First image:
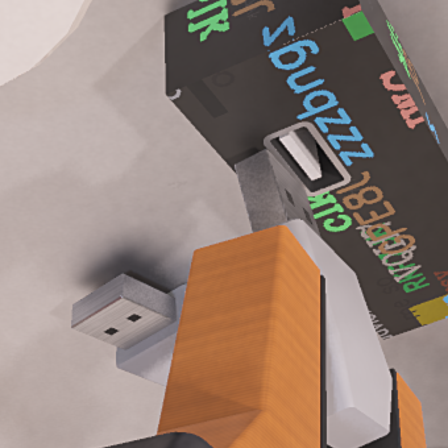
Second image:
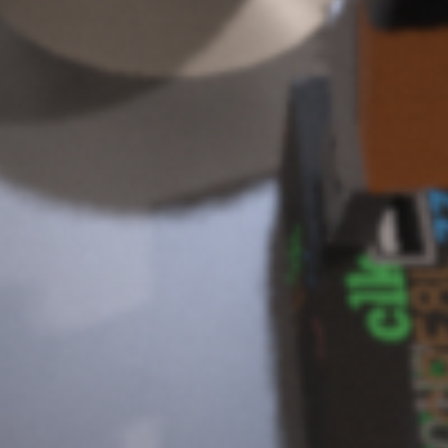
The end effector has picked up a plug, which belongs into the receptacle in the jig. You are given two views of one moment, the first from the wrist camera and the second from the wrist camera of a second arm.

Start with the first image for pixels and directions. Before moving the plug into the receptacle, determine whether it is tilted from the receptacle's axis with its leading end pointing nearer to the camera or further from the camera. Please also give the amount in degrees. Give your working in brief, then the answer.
If it were straight, the plug would be seen about 52° from end-on
It's seen about 56° from end-on
Its rear end leans 56 - 52 = 4° further from the camera, so its leading end points nearer to the camera
=> Nearer, 4°

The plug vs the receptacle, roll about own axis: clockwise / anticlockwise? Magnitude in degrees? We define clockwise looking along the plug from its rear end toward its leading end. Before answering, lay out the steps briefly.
Across its leading end, its midline runs from (255, 185) to (286, 169)
Matched to the receptacle, that would run from (255, 185) to (286, 169)
So it's rolled about 0°
=> 0°

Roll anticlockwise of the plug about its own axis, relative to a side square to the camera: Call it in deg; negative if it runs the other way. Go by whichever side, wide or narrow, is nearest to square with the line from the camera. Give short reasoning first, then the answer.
Across its leading end, its midline runs from (255, 185) to (286, 169)
Square to the camera, that would run from (253, 183) to (288, 172)
So it's rolled about 16° anticlockwise
=> 16

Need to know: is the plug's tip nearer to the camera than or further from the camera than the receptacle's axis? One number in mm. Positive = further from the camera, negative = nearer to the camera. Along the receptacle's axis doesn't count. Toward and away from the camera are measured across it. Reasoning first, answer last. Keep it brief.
The first image: leading end at (270, 177), receptacle at (308, 160)
The second image: leading end at (345, 198), receptacle at (395, 211)
Let g be the gap along the axis, d the offset away from the first image's camera, and s the offset to the right in the first image
s ≈ -4.9 mm
In the first image it looks 1.3 mm out along the axis: 0.78 g + 0.63 d + 0.02 s = 1.3
In the second image it looks 0.4 mm out along the axis: 0.7 g - 0.71 d - 0.07 s = 0.4
Solving: g = 1.0 mm, d = 0.9 mm
=> 0.9

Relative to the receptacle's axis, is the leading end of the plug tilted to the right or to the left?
Left
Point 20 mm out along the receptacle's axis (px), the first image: (332, 303)
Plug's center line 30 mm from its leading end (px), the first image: (341, 410)
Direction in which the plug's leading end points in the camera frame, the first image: [-0.28, -0.72, 0.64]
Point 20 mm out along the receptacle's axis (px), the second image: (424, 59)
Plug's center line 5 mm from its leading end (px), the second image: (358, 166)
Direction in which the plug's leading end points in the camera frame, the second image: [-0.14, 0.68, 0.72]
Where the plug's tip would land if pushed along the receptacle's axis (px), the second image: (344, 205)
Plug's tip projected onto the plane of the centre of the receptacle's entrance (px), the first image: (270, 171)
